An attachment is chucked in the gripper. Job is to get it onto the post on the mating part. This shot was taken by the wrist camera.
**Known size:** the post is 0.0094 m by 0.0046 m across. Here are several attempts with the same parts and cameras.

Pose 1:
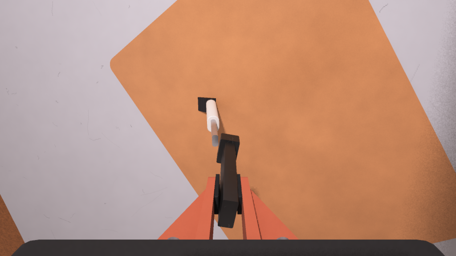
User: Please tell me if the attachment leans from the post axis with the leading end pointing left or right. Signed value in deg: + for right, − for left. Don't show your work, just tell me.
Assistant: 5

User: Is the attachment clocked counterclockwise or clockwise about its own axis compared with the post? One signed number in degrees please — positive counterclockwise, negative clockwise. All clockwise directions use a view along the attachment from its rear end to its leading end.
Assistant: -10

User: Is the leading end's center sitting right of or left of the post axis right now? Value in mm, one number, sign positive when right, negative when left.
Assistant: 8.6

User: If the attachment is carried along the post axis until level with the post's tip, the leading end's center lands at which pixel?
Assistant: (226, 139)

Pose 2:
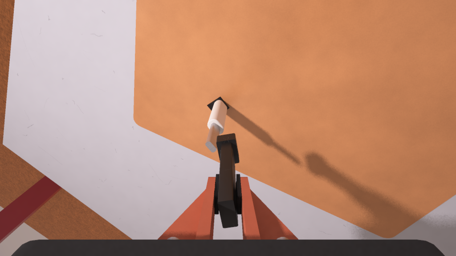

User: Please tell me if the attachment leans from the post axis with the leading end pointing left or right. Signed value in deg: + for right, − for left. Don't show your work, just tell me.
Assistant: -2

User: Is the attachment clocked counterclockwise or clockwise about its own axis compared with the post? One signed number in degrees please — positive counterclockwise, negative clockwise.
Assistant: -28

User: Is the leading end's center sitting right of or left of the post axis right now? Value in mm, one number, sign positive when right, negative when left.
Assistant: 11.9

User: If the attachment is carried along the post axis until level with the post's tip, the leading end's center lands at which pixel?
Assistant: (228, 144)

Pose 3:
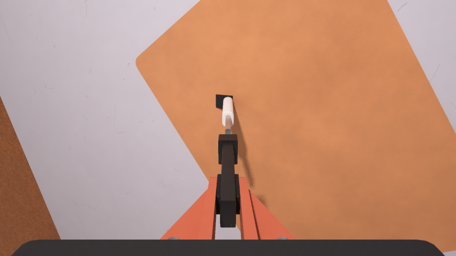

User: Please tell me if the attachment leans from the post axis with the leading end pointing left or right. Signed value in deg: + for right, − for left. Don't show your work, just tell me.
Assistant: 0

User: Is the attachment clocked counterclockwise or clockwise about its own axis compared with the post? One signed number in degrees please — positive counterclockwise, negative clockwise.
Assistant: 0

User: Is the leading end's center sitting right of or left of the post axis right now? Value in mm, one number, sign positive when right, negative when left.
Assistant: 0.0

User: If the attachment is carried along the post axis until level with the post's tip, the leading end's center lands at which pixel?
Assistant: (228, 134)

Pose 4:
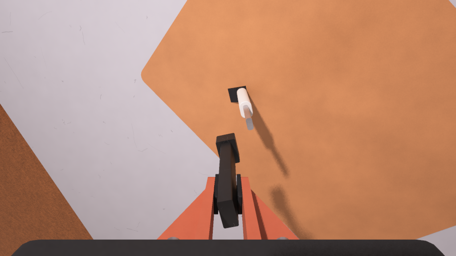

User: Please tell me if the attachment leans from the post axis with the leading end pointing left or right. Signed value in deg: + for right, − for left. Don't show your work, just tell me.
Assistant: 0

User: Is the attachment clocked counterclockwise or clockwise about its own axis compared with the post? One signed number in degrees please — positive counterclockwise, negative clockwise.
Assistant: -1

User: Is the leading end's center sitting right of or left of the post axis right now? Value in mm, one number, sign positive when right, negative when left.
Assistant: -17.4

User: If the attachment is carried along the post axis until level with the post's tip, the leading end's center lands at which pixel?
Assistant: (227, 140)

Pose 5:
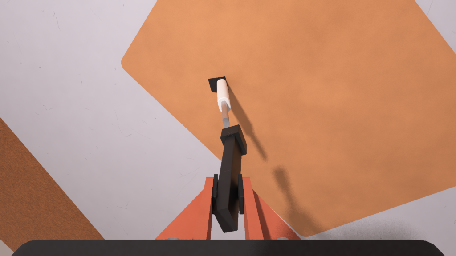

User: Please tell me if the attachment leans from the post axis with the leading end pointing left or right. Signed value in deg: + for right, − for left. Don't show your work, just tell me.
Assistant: 7

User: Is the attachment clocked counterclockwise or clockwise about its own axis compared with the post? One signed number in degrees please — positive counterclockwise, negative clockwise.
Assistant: 6

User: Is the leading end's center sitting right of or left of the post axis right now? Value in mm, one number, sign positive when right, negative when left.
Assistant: 4.8

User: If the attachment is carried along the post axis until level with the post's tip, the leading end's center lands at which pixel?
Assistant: (232, 122)

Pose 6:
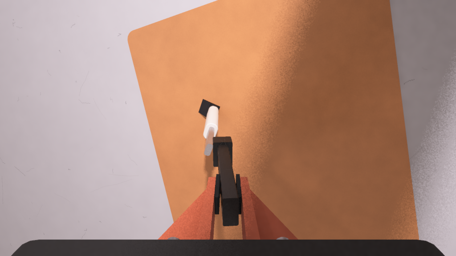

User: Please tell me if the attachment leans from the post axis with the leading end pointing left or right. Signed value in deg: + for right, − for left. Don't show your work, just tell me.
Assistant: -3

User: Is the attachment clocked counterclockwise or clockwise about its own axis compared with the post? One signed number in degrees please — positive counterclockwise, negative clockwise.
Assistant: 20

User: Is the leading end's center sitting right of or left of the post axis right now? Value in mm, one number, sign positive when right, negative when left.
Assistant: 9.6

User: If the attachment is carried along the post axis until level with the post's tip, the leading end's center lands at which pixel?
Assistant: (222, 147)

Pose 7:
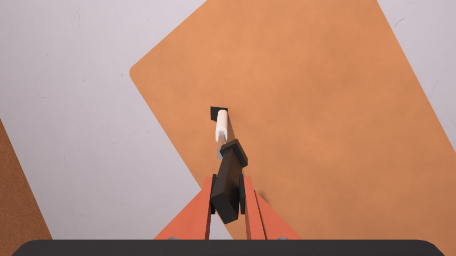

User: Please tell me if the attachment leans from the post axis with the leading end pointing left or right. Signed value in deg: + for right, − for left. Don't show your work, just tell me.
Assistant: 5

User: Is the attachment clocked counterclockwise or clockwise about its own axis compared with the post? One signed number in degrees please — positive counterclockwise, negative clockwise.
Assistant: 28

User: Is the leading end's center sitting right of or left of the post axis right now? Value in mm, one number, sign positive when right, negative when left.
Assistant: 10.7

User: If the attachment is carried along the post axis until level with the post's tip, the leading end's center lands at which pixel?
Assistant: (234, 145)

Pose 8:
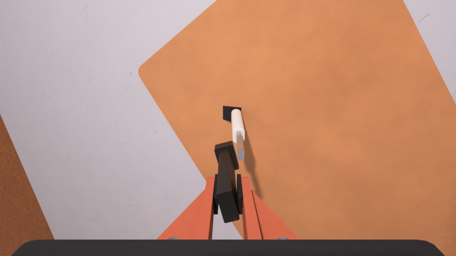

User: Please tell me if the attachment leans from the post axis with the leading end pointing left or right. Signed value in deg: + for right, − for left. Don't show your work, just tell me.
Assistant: -1

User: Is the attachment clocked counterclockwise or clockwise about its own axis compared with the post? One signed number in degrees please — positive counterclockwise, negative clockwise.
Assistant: 15

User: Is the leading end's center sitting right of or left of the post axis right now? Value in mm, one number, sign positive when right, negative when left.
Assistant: -10.6

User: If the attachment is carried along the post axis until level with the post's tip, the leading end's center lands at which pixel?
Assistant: (226, 151)
